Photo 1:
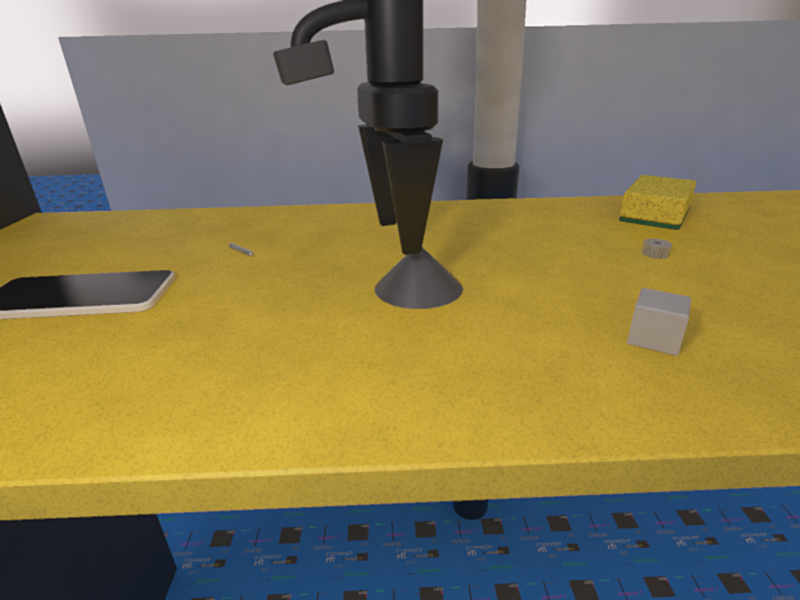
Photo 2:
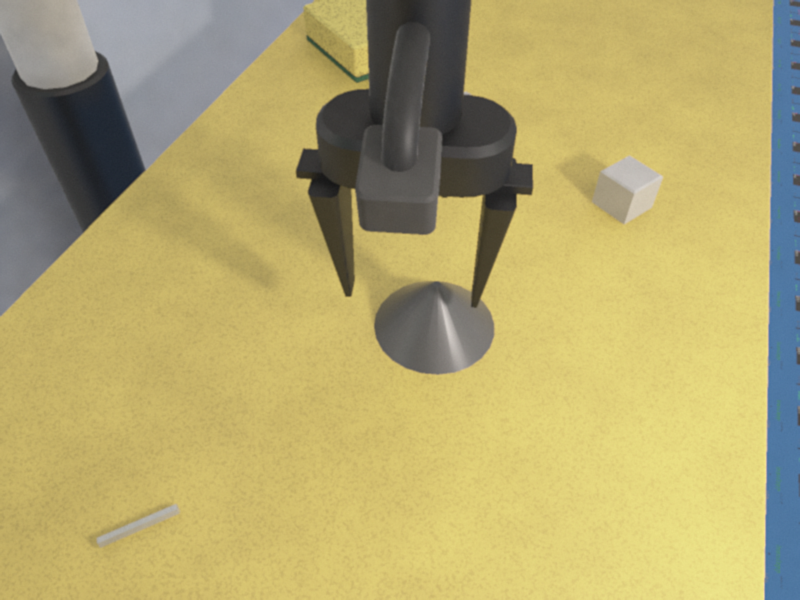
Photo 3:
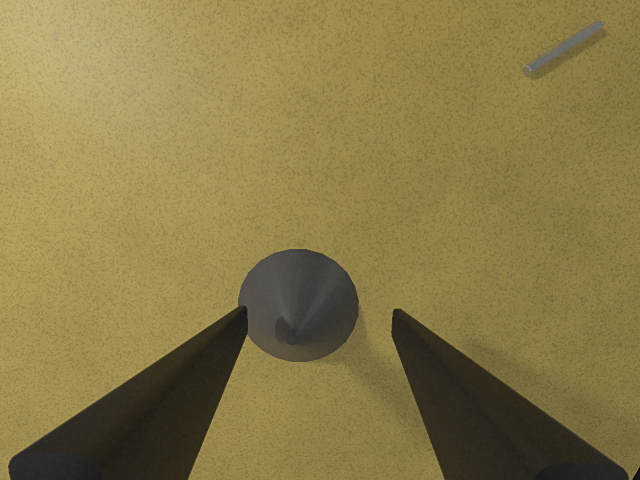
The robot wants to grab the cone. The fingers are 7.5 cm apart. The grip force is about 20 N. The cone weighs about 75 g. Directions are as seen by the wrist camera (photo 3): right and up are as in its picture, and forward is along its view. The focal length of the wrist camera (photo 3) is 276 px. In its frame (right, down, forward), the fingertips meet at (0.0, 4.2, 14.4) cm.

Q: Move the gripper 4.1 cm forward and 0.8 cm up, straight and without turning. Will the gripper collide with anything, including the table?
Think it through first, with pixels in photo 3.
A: Path of the gripper's tip: (319, 320) to (320, 291)
Height above the table: 4.6 cm to 0.4 cm
After 2.8 cm, a finger hits the cone at (259, 307).
Answer: Yes
